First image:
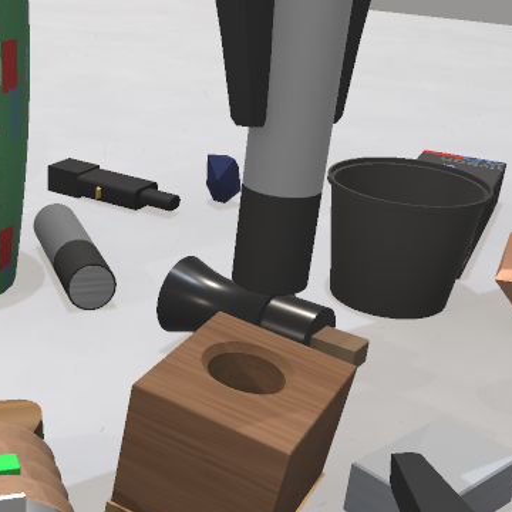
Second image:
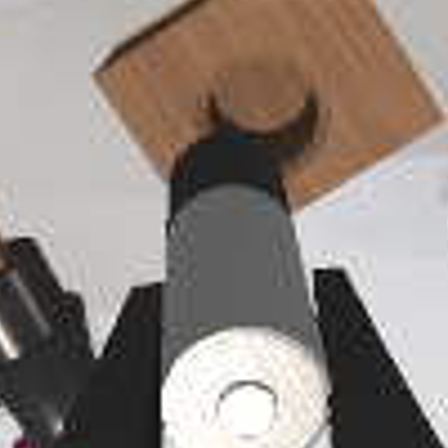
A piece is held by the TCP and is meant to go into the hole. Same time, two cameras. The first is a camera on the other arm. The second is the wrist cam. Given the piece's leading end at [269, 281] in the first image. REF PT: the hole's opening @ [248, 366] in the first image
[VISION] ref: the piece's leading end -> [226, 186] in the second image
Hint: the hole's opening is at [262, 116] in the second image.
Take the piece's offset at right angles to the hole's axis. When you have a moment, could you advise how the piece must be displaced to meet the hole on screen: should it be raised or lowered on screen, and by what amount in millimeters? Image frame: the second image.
Raised, 7.5 mm
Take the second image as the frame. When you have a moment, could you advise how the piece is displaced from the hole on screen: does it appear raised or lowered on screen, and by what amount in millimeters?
Lowered, 7.5 mm
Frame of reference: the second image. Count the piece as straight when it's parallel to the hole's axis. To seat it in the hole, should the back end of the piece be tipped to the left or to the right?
left
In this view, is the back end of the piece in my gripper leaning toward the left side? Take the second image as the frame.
No
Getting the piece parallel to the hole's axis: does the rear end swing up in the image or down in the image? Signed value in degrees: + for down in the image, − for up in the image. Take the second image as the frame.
-6
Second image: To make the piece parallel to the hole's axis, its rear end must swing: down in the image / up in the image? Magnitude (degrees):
up, 6°
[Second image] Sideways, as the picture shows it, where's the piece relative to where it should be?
Too far left
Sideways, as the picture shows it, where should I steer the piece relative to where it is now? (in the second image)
Further right
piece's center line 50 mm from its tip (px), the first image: [298, 65]
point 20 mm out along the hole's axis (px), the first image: [267, 294]
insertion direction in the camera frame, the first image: [-0.17, 0.82, 0.55]
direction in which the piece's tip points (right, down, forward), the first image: [-0.07, 0.86, 0.50]
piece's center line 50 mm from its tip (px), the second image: [240, 337]
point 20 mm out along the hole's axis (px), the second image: [263, 141]
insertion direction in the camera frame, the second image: [-0.01, -0.25, 0.97]
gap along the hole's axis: 18.9 mm
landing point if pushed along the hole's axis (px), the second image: [228, 158]
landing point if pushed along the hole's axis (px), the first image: [251, 347]
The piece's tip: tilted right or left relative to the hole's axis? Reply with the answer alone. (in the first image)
right
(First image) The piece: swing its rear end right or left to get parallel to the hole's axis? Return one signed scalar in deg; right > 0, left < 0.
6
